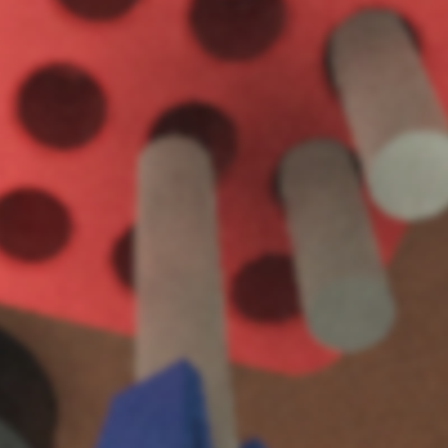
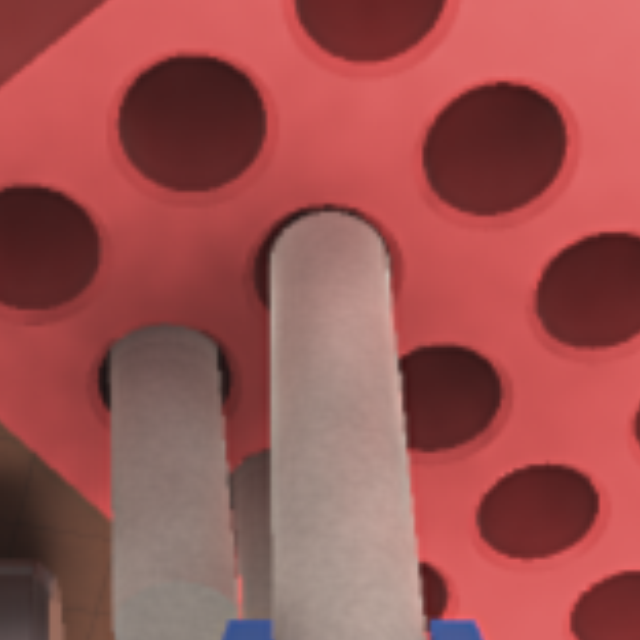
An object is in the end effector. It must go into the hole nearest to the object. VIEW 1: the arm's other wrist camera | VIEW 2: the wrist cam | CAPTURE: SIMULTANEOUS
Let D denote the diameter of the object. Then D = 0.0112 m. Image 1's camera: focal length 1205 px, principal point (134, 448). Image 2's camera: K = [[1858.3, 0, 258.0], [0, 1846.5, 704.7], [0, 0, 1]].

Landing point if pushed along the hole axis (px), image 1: (173, 160)
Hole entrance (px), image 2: (323, 277)
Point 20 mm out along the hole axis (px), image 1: (196, 212)
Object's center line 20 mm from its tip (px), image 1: (176, 243)

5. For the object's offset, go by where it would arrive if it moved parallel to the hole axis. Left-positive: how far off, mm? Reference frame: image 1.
3 mm

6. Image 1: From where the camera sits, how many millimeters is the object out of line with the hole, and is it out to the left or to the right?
3 mm, to the left
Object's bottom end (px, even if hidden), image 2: (328, 260)
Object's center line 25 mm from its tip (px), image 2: (336, 407)
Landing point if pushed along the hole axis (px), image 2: (325, 245)

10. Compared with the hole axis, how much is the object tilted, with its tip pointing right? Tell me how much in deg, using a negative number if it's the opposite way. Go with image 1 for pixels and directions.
0
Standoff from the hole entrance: 3 mm

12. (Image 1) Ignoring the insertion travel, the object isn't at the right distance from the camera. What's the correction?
Bring it closer to the camera.
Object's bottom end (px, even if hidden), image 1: (173, 168)

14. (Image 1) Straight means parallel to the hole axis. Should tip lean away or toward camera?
away

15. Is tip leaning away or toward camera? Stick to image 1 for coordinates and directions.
toward
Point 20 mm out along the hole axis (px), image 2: (343, 396)
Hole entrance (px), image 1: (192, 148)

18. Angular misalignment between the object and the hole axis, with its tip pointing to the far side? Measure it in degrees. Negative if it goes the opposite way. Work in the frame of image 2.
+3

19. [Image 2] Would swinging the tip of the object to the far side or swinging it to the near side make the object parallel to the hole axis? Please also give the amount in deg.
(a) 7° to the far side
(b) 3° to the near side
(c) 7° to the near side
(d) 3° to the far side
b

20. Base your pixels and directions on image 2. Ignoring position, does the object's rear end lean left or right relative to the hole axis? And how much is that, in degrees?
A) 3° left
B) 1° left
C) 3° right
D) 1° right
A

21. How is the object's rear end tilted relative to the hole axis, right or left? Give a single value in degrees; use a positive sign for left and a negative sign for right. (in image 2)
+3
